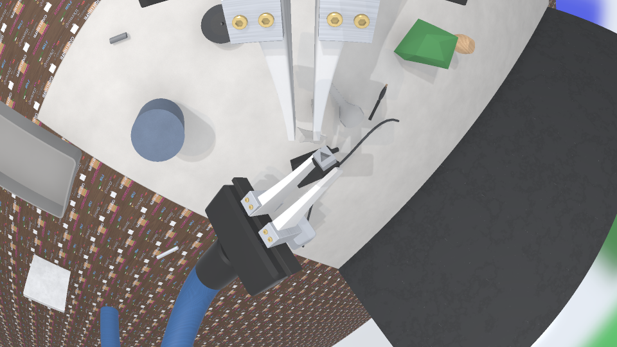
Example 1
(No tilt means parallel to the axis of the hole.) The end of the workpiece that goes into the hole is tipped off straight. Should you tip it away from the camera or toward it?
toward
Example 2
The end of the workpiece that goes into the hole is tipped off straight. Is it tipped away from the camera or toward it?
away
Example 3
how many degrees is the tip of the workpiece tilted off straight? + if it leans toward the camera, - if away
-17.4°
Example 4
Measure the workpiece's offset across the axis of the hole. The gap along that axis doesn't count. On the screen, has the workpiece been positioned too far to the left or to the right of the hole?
It has been positioned too far to the right.
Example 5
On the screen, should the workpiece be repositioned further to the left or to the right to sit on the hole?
It should be repositioned further to the left.
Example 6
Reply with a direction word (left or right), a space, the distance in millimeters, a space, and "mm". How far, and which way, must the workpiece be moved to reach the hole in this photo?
left 1.6 mm
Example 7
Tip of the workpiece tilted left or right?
Right
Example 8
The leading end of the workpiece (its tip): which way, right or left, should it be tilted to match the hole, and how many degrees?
Left, 22.8°
